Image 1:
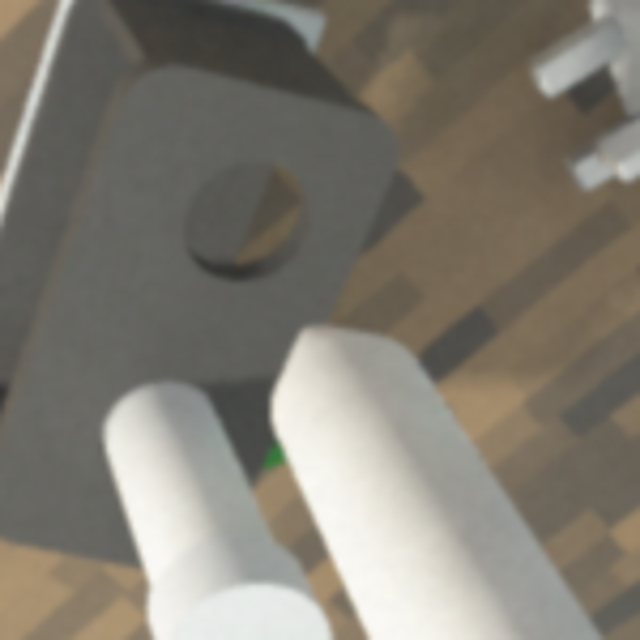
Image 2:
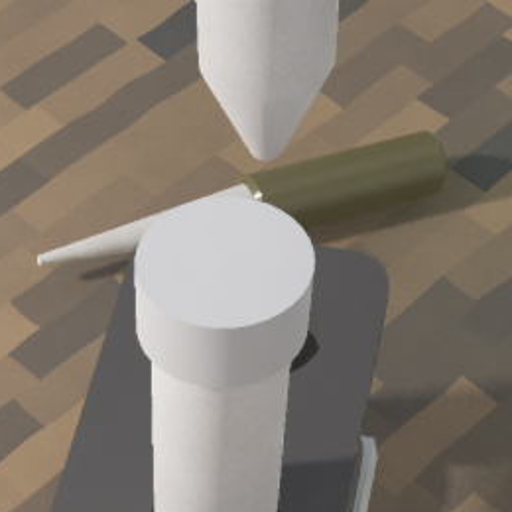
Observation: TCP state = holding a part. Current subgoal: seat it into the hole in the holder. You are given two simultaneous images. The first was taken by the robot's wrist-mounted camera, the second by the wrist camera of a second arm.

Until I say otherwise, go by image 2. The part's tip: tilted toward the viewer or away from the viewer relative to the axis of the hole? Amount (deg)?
1° toward
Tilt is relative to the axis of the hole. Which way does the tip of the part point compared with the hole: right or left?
Right
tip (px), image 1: (315, 341)
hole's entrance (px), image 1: (247, 222)
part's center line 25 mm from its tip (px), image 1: (370, 440)
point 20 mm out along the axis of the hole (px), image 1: (284, 280)
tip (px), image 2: (266, 149)
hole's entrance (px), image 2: (262, 331)
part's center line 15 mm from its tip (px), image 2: (266, 62)
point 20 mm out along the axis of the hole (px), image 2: (268, 242)
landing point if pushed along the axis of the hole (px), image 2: (255, 331)
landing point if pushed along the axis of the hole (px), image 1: (241, 222)
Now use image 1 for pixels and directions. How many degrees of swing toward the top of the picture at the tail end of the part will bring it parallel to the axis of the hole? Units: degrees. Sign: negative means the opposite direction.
-1
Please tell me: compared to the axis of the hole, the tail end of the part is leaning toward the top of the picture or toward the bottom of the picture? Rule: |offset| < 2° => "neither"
neither
